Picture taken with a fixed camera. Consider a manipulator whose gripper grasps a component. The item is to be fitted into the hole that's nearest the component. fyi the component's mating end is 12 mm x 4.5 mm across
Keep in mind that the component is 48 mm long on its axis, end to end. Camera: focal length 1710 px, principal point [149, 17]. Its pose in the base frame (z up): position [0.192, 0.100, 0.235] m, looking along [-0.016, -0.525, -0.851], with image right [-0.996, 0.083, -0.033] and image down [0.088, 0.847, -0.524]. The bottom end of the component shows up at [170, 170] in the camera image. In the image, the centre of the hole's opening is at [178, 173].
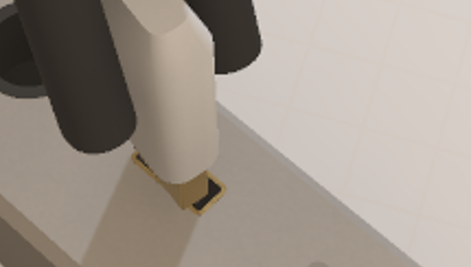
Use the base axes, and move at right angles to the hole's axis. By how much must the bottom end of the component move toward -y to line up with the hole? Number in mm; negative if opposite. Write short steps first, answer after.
Move to the right ≈ 1.1 mm, along [-1.00, 0.05, 0.00]
Move further from the camera ≈ -0.3 mm, along [-0.05, -1.00, 0.00]
y: 1.1 × 0.05 + -0.3 × -1.0 = 0.4 mm
=> -0.4
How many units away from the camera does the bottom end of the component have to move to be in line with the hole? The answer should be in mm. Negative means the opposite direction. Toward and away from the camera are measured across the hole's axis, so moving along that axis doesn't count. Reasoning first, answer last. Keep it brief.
Tip at [170, 170], hole at [178, 173]
Gap along the axis ≈ 0.4 mm
Pushed straight in, it lands at [170, 171]
Its miss has a component of 2.0 px further from the camera
Scale that way ≈ 6.52 px/mm
Offset = 2.0 / 6.52 = 0.3 mm
=> -0.3
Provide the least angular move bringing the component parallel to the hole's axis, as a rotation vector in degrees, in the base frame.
[3, -1, 0]
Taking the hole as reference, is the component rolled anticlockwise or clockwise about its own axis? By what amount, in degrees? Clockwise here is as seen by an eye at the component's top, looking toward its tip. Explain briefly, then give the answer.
Across its tip, its midline runs from [157, 178] to [183, 161]
Matched to the hole, that would run from [159, 181] to [181, 158]
So it's rolled about 11° clockwise
=> 11° clockwise
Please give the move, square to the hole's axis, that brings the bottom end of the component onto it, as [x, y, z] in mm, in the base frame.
[-1.1, 0.4, 0.0]
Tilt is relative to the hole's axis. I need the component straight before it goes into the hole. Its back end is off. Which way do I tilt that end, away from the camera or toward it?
Away from the camera.
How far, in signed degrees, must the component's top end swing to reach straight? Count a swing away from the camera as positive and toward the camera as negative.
+3°
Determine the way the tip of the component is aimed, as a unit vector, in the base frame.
[-0.03, -0.05, -1.00]
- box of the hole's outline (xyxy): [134, 135, 222, 212]
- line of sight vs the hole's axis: 26°
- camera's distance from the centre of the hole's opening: 23.7 cm
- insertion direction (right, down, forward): [0.03, 0.52, 0.85]
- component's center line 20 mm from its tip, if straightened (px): [167, 99]
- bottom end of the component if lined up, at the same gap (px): [178, 171]
